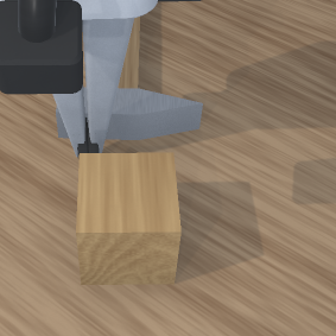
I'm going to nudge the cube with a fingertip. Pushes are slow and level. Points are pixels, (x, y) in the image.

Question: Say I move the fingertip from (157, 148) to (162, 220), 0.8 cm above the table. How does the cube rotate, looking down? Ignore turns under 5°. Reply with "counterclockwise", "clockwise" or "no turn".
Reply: clockwise
